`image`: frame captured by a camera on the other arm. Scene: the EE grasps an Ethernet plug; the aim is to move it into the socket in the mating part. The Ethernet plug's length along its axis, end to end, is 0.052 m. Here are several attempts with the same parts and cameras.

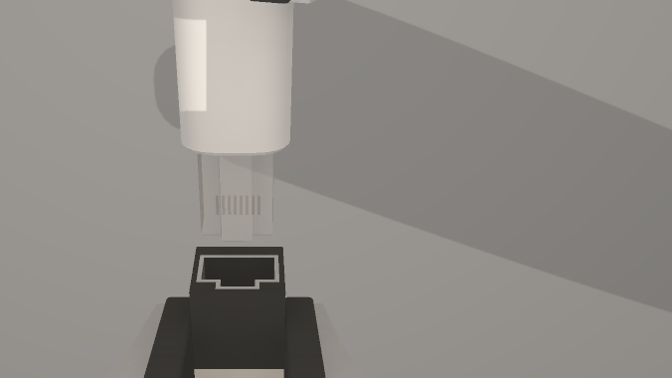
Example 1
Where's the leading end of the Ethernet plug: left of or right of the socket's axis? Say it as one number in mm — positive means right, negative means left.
0.0
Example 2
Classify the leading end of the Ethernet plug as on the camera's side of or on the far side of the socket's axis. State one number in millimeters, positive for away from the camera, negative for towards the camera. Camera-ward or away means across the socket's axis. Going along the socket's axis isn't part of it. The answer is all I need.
0.1
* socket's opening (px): (238, 268)

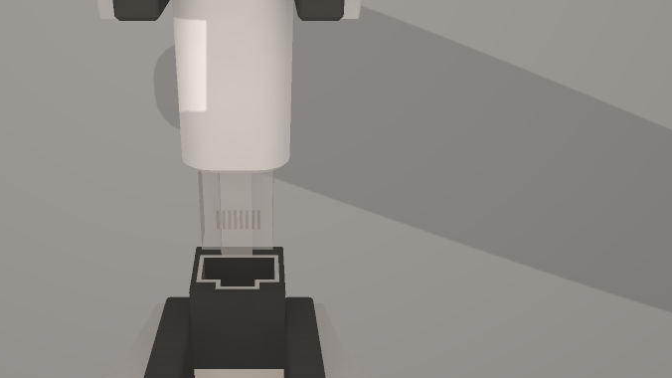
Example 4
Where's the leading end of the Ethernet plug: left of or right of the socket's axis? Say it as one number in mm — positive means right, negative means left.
0.0
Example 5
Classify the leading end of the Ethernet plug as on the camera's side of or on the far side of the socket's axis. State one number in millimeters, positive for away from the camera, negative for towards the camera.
0.0
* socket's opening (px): (238, 268)

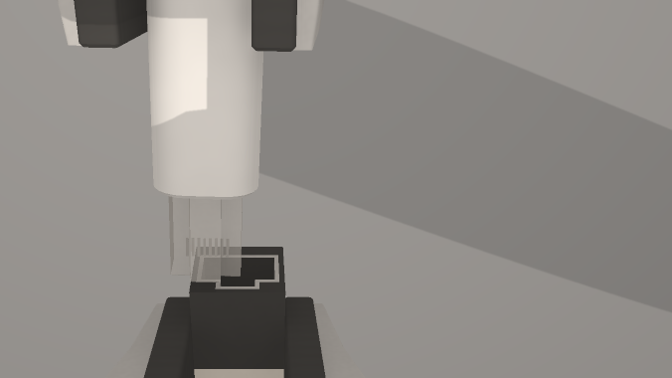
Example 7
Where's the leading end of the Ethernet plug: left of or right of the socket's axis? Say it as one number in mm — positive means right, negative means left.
-5.5
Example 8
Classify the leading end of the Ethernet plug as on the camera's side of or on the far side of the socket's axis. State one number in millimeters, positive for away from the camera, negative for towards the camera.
-0.4
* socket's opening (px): (238, 268)

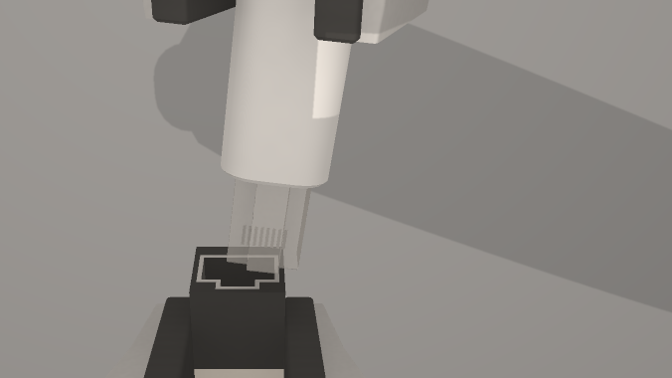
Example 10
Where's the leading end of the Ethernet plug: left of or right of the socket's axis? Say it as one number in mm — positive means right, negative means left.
4.0
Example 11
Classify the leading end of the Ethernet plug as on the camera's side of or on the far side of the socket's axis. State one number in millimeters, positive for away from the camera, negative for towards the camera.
-3.2
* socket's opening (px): (238, 268)

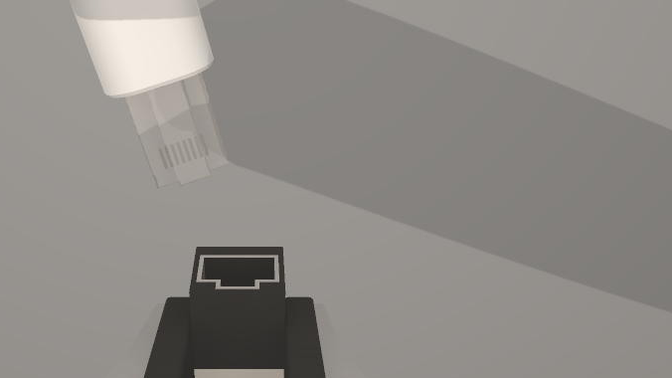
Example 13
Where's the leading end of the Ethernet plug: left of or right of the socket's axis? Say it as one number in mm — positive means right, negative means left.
-7.2
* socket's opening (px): (238, 268)

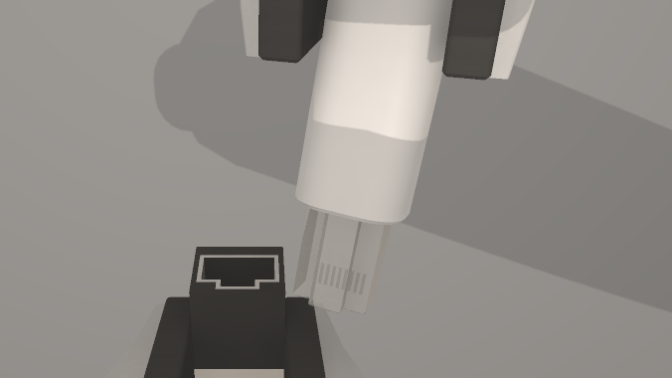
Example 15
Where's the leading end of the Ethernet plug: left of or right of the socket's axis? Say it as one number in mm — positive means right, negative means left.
15.7
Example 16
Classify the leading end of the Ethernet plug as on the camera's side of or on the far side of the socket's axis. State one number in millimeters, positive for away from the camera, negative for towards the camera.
-10.4
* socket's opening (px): (238, 268)

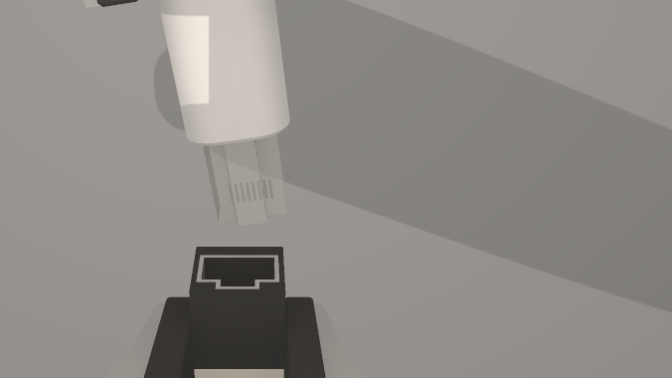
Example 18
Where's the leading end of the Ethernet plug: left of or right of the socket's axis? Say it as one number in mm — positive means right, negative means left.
2.6
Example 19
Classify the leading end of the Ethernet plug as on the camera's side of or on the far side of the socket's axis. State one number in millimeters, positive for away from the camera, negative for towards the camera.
5.1
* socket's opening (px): (238, 268)
